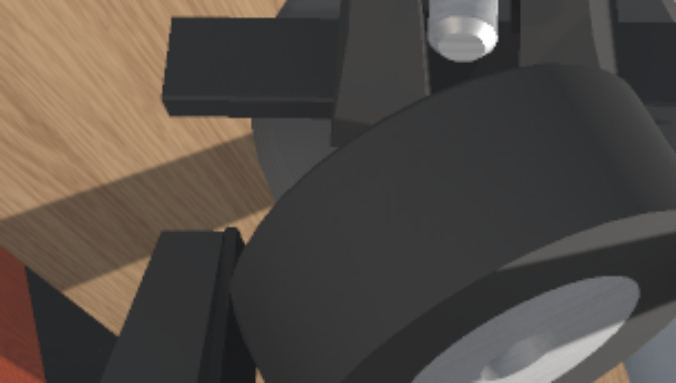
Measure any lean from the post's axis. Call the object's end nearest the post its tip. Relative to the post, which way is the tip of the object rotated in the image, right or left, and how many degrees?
Left, 29 degrees
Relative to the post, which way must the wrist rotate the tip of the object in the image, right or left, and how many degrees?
Right, 29 degrees
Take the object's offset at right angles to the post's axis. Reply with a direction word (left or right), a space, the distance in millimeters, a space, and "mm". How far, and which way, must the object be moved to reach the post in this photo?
right 2 mm
